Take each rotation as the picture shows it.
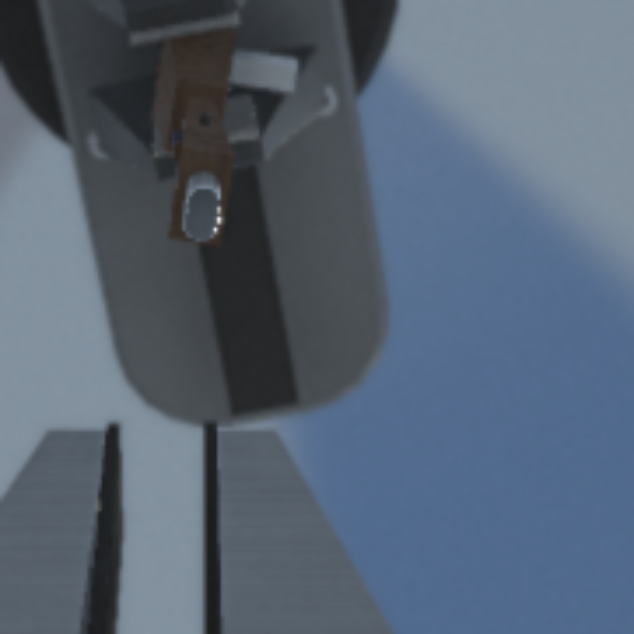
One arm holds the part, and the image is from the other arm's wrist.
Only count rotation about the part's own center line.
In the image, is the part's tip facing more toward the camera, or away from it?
toward

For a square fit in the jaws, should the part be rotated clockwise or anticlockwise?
anticlockwise
